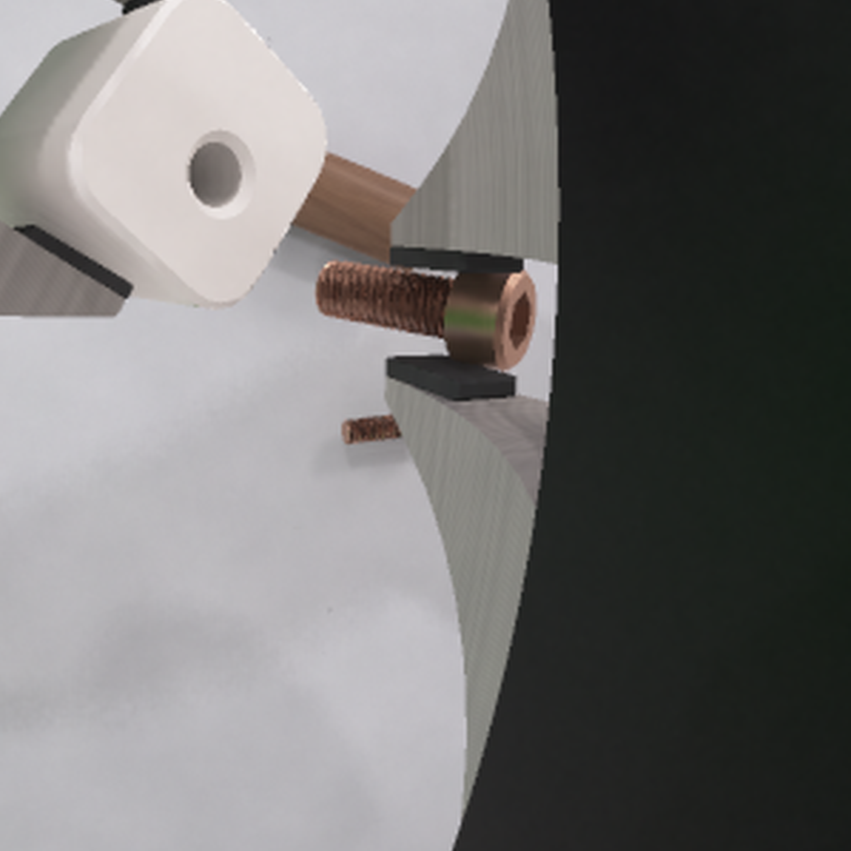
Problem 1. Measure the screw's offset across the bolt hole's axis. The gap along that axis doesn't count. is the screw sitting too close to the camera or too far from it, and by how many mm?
too far from the camera, 16.0 mm

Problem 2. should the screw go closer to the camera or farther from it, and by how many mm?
closer to the camera, 16.0 mm

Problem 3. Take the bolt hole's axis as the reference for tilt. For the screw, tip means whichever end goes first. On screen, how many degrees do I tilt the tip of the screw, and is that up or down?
4.5°, down

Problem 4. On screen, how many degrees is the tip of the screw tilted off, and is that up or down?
4.5°, up

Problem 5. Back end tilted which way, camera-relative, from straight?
Away from the camera.

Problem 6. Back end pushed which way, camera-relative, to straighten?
Toward the camera.

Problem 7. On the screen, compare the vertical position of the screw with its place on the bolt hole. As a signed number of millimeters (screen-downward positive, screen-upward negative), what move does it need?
-15.0 mm

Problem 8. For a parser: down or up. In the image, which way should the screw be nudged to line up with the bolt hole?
up
